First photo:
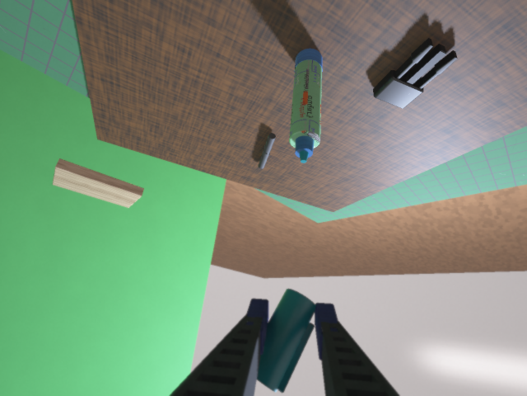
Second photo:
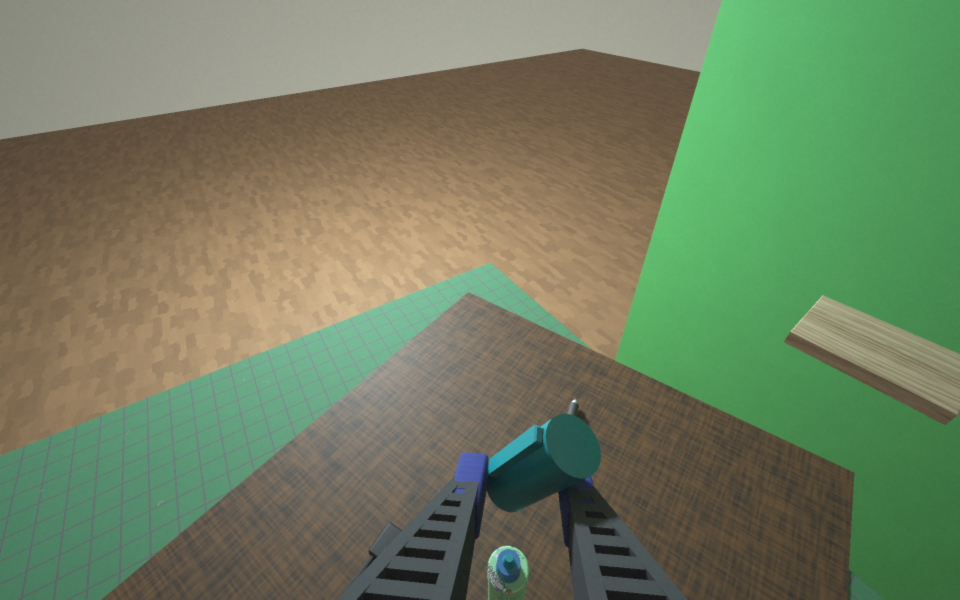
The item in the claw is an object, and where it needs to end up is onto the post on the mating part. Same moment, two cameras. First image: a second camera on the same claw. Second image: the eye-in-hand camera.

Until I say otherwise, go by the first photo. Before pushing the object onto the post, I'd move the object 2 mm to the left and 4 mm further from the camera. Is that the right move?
Not yet. Tilt the object's rear end 25 degrees to the right and 8 degrees further from the camera, pivoting on its leading end. Then make that move, and slide it straight on.

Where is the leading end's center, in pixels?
(301, 297)

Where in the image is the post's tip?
(303, 161)

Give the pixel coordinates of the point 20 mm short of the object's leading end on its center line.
(278, 341)

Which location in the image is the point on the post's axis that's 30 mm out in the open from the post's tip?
(300, 210)

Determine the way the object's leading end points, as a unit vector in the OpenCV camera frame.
[0.52, -0.74, 0.42]

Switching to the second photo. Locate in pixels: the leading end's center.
(508, 484)

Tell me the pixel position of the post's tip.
(509, 557)

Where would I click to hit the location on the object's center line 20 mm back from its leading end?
(541, 463)

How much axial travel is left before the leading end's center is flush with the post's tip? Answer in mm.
73 mm

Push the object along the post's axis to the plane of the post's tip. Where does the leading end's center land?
(503, 567)

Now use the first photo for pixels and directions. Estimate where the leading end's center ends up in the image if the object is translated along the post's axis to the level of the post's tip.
(307, 157)
